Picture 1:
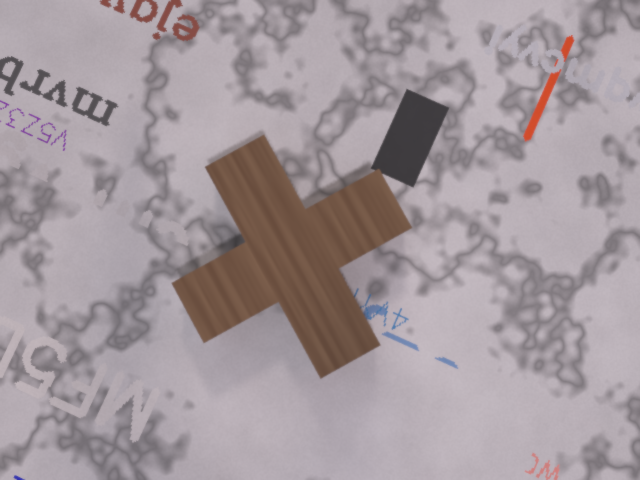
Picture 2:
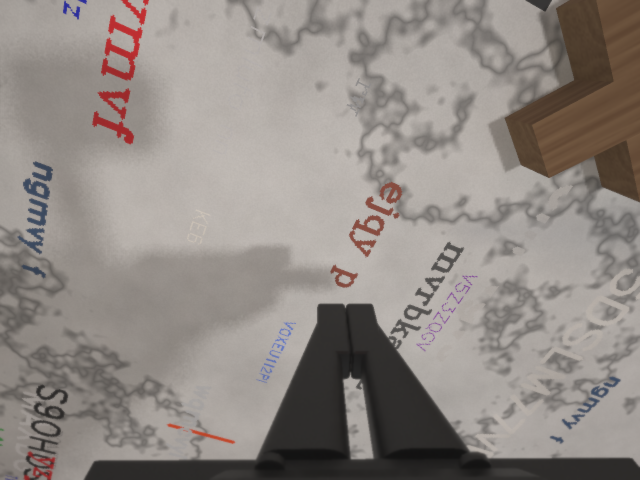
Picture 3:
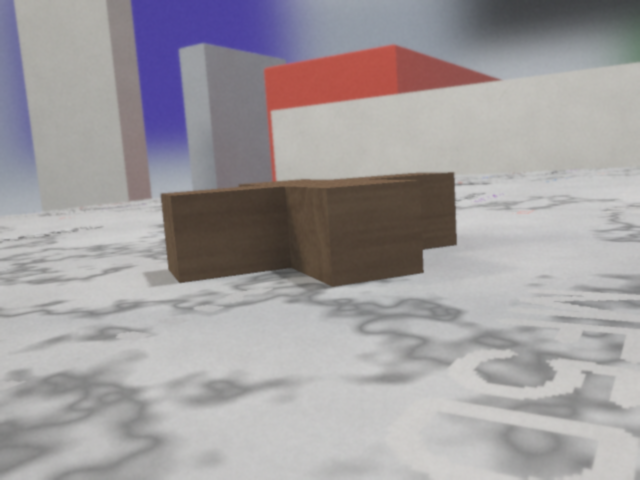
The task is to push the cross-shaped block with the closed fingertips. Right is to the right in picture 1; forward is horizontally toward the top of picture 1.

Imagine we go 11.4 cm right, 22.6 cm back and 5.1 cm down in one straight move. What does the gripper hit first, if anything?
Nothing
